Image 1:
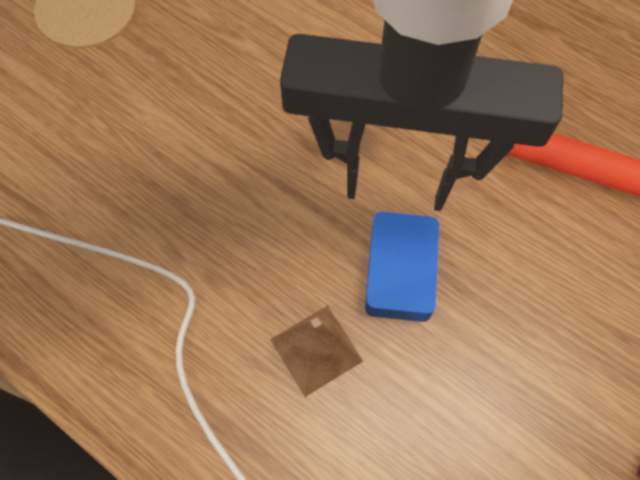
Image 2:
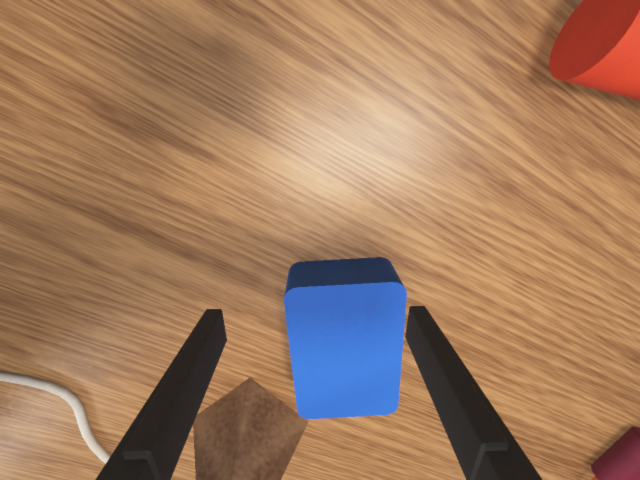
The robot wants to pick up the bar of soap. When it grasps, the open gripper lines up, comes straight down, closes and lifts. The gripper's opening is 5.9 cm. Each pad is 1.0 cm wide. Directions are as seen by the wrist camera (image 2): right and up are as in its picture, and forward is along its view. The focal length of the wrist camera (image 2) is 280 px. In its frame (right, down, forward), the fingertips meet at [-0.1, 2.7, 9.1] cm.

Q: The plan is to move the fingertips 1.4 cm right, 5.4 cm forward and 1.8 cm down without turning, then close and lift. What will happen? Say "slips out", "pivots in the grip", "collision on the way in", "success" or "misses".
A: success

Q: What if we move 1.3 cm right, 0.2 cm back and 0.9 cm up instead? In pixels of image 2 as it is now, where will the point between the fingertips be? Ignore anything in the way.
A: [358, 297]

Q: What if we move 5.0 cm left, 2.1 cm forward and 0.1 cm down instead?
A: [193, 309]
